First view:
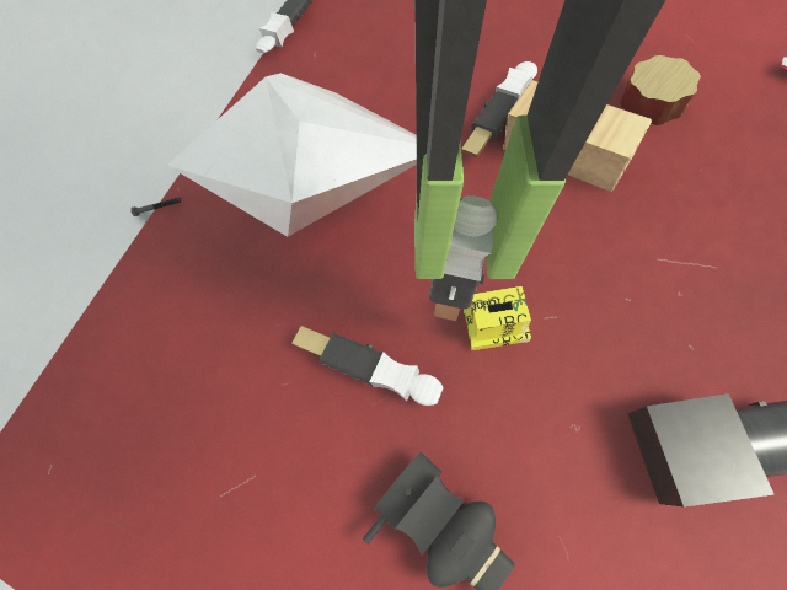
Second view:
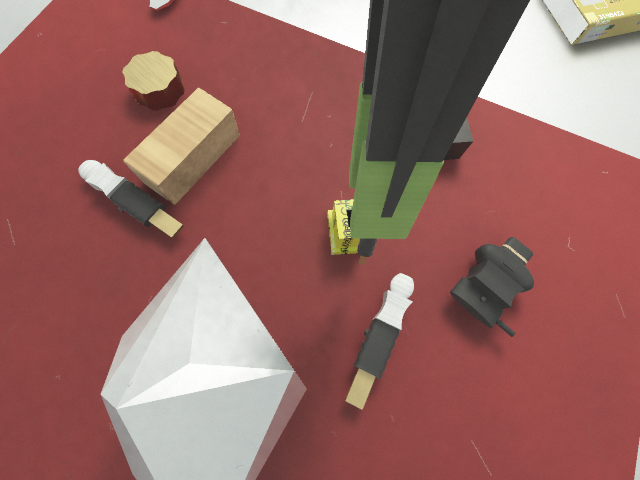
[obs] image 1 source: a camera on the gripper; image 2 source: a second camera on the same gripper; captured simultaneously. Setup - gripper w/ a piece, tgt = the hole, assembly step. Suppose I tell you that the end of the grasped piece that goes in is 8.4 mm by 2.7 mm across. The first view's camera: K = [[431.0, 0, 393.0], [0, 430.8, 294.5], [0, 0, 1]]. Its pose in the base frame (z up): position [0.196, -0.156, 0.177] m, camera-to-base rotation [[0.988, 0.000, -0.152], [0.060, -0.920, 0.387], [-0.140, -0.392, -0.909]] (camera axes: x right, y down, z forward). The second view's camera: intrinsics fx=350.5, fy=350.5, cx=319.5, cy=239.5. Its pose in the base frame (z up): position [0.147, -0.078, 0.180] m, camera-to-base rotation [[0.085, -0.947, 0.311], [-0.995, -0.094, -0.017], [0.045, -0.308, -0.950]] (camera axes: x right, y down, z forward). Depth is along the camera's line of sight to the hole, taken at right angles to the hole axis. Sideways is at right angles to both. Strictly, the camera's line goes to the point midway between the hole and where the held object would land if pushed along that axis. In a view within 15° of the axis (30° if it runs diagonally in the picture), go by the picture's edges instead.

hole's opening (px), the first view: [500, 307]
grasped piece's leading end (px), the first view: [445, 315]
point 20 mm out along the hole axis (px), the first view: [505, 285]
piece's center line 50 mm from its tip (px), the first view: [466, 239]
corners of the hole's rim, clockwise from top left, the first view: [487, 305], [510, 301], [512, 309], [489, 312]
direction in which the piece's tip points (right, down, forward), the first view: [0.00, 0.44, 0.90]
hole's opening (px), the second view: [350, 218]
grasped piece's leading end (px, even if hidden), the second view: [363, 255]
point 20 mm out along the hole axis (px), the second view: [356, 201]
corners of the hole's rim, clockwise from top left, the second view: [346, 210], [352, 209], [355, 226], [349, 227]
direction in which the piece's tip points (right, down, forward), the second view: [0.00, 0.44, 0.90]
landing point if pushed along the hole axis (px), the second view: [361, 259]
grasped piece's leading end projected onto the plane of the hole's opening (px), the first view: [446, 321]
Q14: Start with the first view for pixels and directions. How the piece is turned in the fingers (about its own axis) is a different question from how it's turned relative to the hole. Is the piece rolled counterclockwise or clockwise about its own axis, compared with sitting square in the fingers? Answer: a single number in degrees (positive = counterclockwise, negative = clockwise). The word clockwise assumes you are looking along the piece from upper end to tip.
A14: -14
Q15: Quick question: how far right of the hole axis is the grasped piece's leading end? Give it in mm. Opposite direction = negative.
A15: -19.7
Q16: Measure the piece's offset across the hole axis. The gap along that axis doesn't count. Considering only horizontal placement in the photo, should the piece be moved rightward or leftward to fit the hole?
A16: It should be moved rightward.
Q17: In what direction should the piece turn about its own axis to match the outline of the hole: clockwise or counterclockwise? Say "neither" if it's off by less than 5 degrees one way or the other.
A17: counterclockwise
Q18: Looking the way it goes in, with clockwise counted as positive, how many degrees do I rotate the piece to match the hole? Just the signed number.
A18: -21
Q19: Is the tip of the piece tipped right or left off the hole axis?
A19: left
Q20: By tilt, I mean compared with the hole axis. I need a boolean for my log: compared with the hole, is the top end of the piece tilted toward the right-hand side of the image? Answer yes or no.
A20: yes
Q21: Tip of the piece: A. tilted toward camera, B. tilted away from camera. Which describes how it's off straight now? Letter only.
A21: A
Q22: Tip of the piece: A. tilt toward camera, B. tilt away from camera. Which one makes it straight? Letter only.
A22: B
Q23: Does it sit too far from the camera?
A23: No.
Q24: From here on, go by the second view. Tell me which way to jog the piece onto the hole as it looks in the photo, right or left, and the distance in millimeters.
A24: Left, 12.5 millimeters
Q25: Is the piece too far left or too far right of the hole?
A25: right
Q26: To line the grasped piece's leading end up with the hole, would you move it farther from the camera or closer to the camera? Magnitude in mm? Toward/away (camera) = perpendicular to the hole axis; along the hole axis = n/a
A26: farther, 17.0 mm
